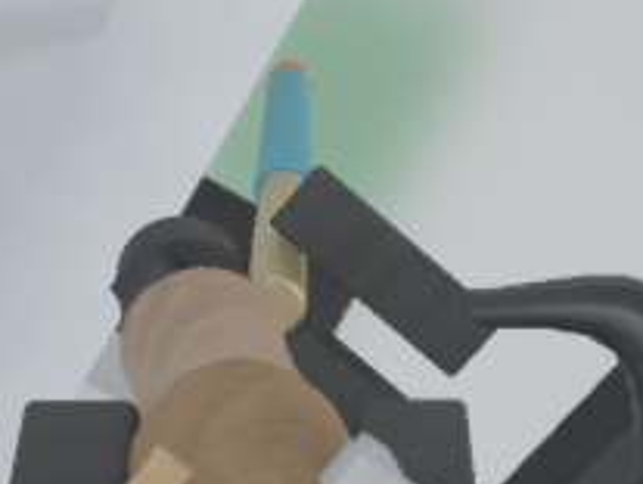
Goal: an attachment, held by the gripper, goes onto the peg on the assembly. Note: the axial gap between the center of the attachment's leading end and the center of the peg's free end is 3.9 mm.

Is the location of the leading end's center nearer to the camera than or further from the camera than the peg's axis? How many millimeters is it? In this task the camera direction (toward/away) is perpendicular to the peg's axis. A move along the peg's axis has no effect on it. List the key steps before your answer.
Leading end at [179, 276], peg at [275, 307]
Gap along the axis ≈ 3.9 mm
Pushed straight on, it lands at [182, 265]
Its miss has a component of 24.7 px nearer to the camera
Scale that way ≈ 8.71 px/mm
Offset = 24.7 / 8.71 = 2.8 mm
Final answer: nearer, 2.8 mm
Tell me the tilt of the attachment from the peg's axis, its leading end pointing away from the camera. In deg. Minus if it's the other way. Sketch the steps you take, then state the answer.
Leading end at [179, 276]
50 mm back along its center line: [243, 473]
If it were straight, that would be at [119, 482]
The difference has a component of 23.6 px nearer to the camera
At about 12.48 px/mm, that's 23.6 / 12.48 = 1.9 mm
Its rear end leans asin(1.9 / 50) = 2° that way, so its leading end points further from the camera
Final answer: 2
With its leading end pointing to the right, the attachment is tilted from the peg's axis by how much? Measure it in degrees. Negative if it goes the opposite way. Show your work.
Leading end at [179, 276]
50 mm back along its center line: [243, 473]
If it were straight, that would be at [119, 482]
The difference has a component of 120.8 px to the right
At about 13.87 px/mm, that's 120.8 / 13.87 = 8.7 mm
Its rear end leans asin(8.7 / 50) = 10° that way, so its leading end points to the left
Final answer: -10
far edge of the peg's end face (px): [271, 329]
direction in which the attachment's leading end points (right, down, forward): [-0.18, -0.34, 0.92]
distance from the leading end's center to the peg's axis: 11.1 mm
